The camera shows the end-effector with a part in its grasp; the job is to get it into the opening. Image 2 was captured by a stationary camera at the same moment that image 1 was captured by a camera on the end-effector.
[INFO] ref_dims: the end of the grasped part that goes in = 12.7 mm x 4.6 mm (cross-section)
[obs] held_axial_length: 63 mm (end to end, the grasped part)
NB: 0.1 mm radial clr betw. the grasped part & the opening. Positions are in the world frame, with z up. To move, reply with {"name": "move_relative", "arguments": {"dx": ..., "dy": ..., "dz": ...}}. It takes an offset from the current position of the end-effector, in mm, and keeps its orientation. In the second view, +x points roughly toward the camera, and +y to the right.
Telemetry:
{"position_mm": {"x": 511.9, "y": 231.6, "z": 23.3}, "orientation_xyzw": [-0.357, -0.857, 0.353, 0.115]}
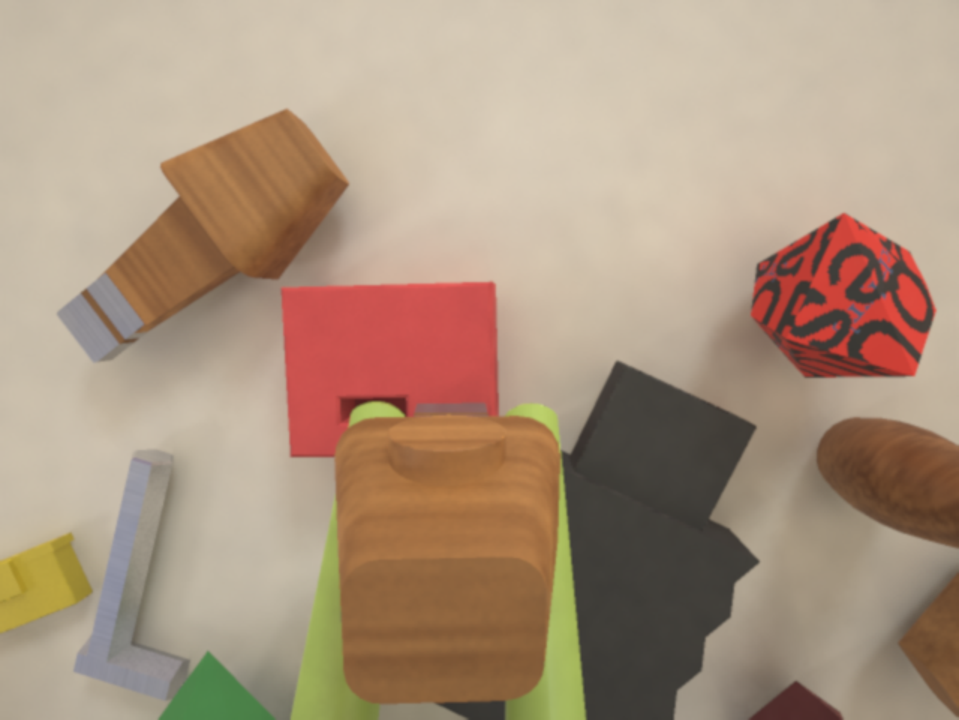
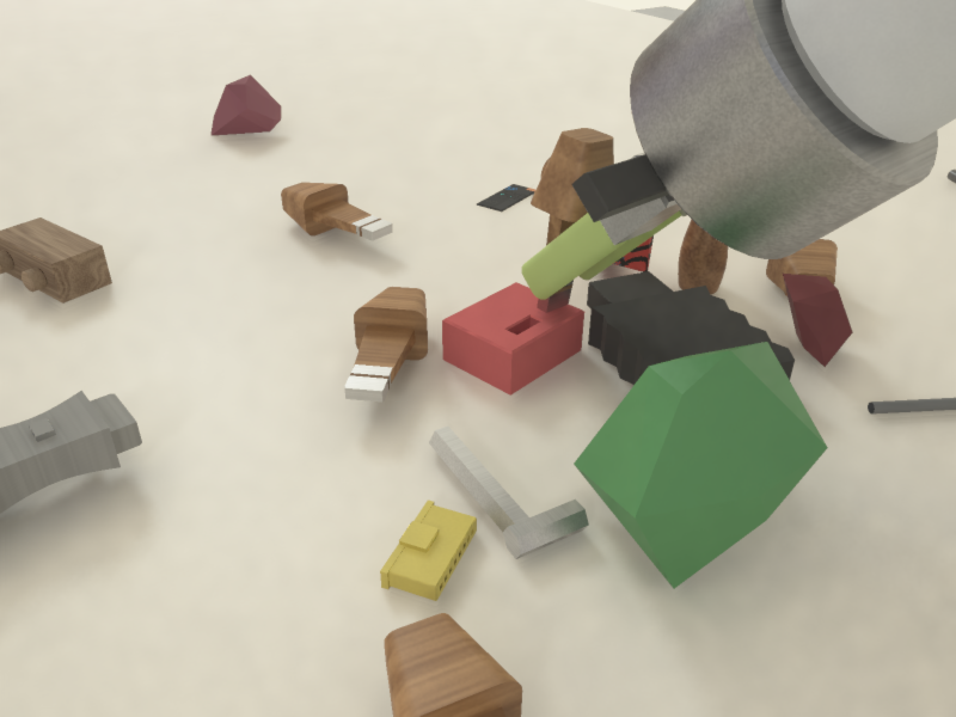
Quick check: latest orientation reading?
[-0.357, -0.857, 0.353, 0.115]

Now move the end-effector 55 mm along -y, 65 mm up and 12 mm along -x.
{"name": "move_relative", "arguments": {"dx": -12.0, "dy": -55.0, "dz": 65.0}}

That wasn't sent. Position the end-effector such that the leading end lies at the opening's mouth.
{"name": "move_relative", "arguments": {"dx": 10.9, "dy": -10.7, "dz": -1.3}}
